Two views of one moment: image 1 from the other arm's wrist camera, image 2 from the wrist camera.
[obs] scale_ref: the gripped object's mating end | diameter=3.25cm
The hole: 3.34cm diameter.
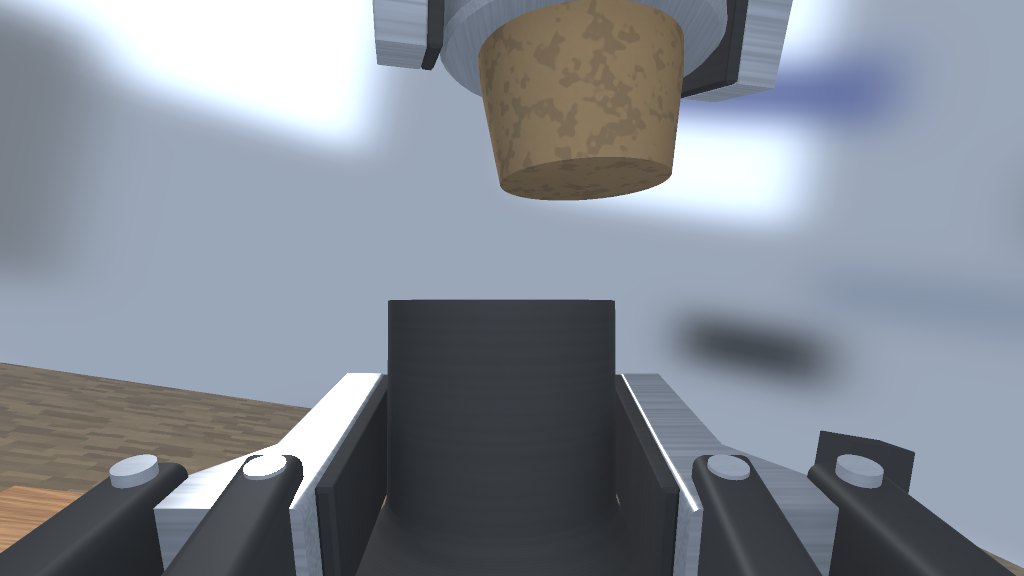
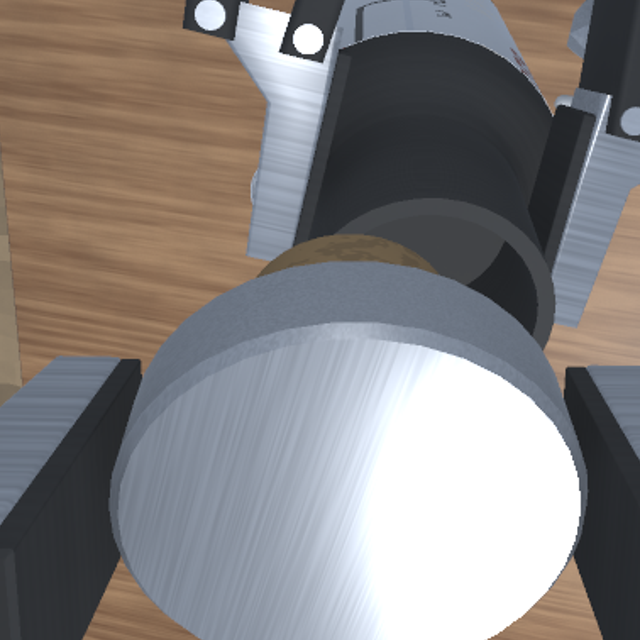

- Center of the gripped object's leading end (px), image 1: (584, 182)
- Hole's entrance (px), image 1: (502, 300)
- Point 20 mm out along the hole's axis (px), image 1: (502, 186)
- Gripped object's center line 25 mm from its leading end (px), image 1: (577, 32)
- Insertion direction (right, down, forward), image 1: [0.00, 1.00, -0.03]
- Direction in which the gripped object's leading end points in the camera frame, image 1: [0.04, 1.00, -0.05]
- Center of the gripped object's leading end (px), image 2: (348, 328)
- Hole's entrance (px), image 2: (427, 314)
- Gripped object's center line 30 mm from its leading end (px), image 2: (351, 506)
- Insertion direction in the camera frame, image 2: [-0.01, -0.44, 0.90]
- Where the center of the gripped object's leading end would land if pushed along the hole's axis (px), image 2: (351, 255)
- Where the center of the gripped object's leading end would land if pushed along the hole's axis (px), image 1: (584, 300)

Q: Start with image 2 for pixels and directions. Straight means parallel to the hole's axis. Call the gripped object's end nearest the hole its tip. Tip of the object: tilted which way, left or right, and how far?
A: 2° to the left

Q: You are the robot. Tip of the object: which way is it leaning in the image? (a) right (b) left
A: b

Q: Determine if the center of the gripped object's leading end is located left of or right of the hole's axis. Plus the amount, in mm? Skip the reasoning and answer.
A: Left, 11 mm

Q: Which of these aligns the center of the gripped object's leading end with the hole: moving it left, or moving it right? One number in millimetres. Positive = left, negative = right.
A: -11

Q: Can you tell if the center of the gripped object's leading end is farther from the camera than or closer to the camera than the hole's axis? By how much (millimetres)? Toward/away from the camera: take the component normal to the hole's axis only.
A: Closer, 11 mm

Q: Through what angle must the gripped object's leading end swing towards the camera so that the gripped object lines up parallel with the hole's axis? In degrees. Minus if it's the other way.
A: -2

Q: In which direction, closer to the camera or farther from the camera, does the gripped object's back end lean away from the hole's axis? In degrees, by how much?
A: Farther, 2 degrees

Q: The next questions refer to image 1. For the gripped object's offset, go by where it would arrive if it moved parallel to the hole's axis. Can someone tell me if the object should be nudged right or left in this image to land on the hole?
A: It should be nudged left.

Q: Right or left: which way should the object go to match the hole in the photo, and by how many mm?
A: Left, 14 mm
